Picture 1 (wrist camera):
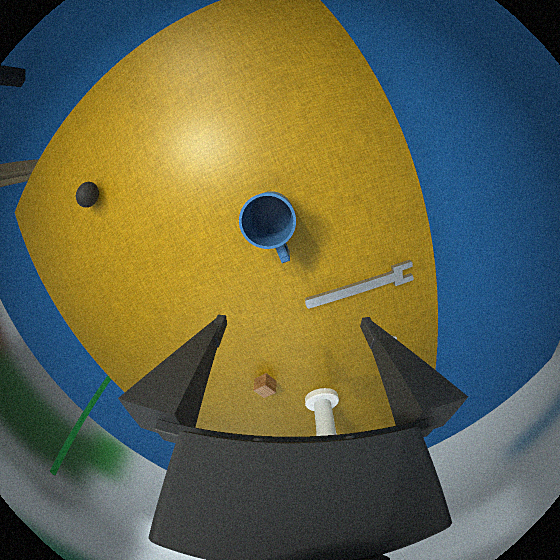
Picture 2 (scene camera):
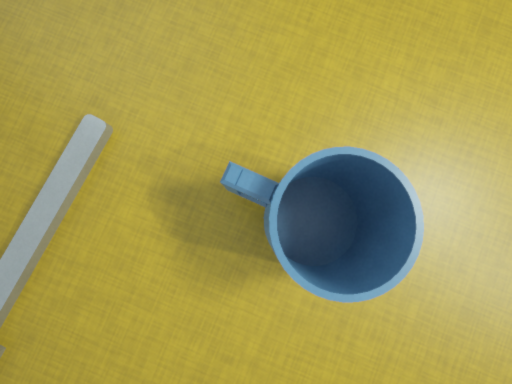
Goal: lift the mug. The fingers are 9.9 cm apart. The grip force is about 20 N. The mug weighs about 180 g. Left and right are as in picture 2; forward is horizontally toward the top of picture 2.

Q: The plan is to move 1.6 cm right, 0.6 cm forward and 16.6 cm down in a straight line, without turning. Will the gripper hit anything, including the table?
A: No
